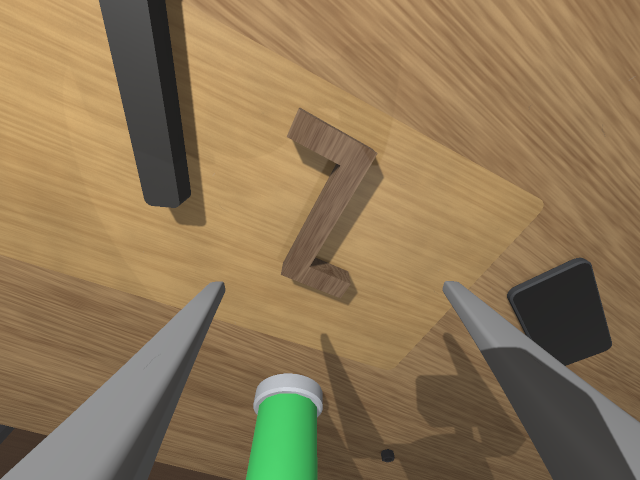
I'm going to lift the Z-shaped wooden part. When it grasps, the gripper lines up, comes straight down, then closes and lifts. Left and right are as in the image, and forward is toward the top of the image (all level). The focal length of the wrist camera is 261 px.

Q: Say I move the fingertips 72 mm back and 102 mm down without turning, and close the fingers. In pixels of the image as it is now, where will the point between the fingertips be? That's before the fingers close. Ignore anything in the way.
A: [326, 277]

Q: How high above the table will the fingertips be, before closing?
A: 5 mm

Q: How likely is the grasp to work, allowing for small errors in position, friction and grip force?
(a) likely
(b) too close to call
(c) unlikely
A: b

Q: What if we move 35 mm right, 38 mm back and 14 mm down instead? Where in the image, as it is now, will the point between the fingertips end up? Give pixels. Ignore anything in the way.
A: [389, 320]

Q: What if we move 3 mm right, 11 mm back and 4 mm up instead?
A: [341, 309]

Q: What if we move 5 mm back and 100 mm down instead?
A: [326, 214]

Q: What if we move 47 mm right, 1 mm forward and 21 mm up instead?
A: [448, 315]

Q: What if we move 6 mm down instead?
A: [334, 278]

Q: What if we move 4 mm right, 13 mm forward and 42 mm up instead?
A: [356, 336]

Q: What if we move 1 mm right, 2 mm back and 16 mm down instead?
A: [334, 270]

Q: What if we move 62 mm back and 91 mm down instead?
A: [326, 276]
